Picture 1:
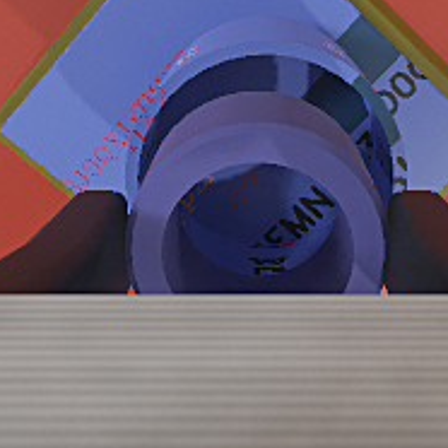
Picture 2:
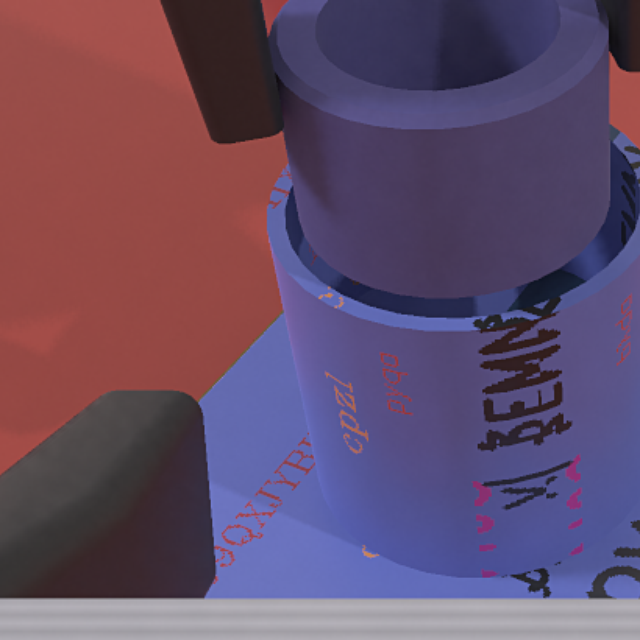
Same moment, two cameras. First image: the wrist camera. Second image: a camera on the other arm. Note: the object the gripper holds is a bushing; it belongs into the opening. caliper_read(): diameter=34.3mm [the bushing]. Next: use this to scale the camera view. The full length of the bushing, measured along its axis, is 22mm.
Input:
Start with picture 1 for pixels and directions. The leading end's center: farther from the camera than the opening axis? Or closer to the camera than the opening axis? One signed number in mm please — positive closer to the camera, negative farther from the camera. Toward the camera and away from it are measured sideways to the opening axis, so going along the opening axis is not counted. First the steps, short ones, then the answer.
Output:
Picture 1: leading end at (257, 201), opening at (265, 183)
Picture 2: leading end at (454, 195), opening at (463, 200)
Let g be the gap along the axis, d the offset away from picture 1's camera, and s the offset to the right in picture 1
s ≈ -1.3 mm
In picture 1 it looks 2.7 mm out along the axis: 0.29 g + 0.96 d + 0.02 s = 2.7
In picture 2 it looks 0.5 mm out along the axis: 0.8 g - 0.6 d + 0.11 s = 0.5
Solving: g = 2.4 mm, d = 2.1 mm
Answer: -2.1
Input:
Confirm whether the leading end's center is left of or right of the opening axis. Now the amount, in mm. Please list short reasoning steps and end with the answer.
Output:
Leading end at (257, 201), opening at (265, 183)
Gap along the axis ≈ 2.5 mm
Pushed straight in, it lands at (257, 196)
Its miss has a component of 8.4 px left
Scale that way ≈ 6.41 px/mm
Offset = 8.4 / 6.41 = 1.3 mm
Answer: 1.3 mm left
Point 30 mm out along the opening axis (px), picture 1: (268, 256)
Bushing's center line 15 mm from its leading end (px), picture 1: (257, 236)
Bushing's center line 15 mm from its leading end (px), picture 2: (443, 79)
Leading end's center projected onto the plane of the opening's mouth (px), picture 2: (456, 213)
